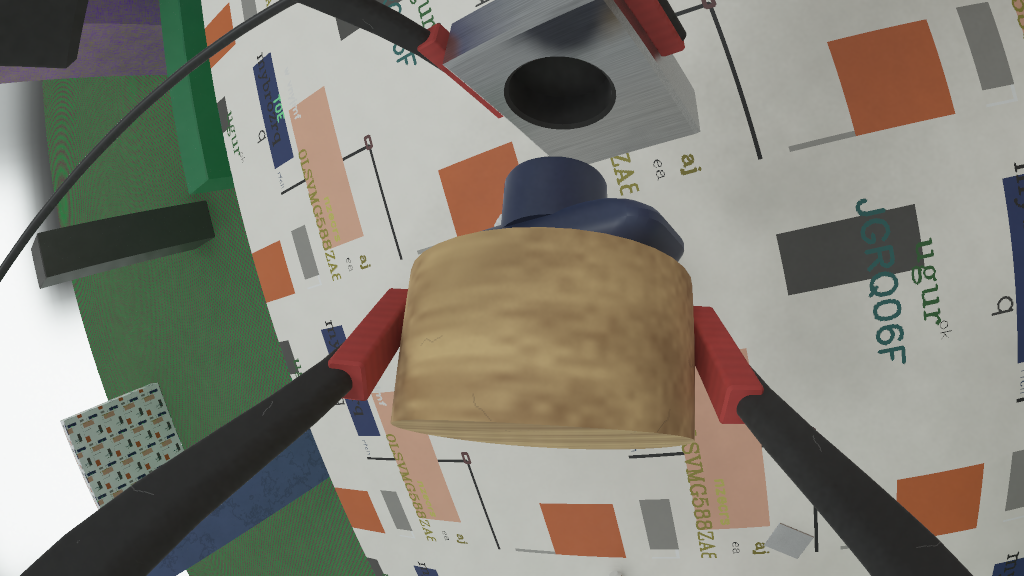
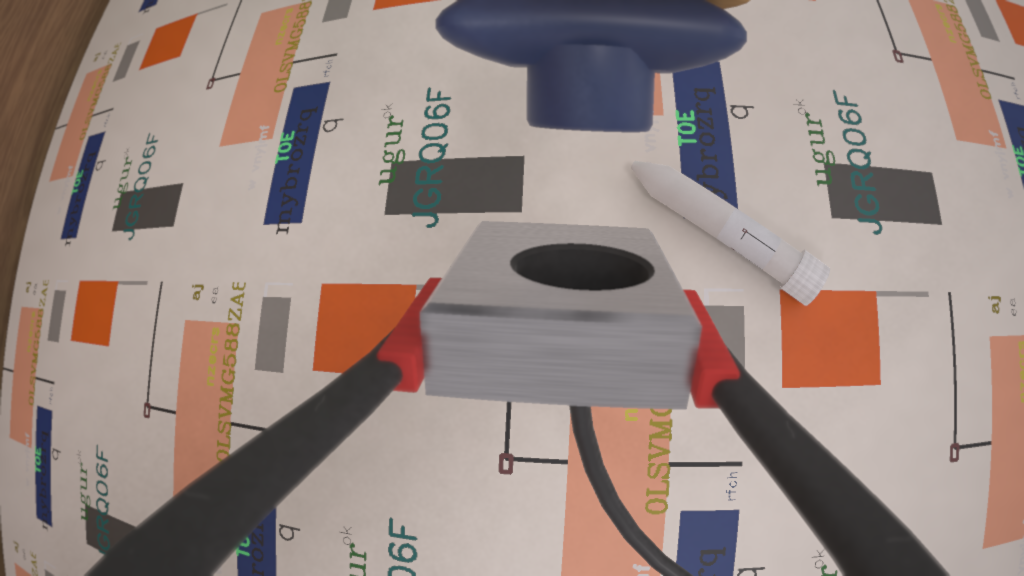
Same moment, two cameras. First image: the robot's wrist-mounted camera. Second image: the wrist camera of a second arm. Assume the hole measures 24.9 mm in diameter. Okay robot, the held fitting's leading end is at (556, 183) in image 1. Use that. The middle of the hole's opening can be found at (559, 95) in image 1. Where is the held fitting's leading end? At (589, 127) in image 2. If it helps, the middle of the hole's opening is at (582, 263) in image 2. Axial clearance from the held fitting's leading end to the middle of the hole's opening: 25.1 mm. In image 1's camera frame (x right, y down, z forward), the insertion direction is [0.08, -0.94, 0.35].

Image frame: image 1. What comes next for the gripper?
It's lined up and straight, so slide it straight in.
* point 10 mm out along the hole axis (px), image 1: (558, 128)
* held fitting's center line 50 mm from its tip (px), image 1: (543, 421)
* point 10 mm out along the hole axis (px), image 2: (585, 211)
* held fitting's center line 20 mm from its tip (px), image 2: (591, 13)
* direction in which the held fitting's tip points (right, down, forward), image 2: [-0.01, 0.93, 0.36]
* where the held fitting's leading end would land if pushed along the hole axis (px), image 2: (582, 263)
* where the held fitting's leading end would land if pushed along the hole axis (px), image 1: (559, 96)
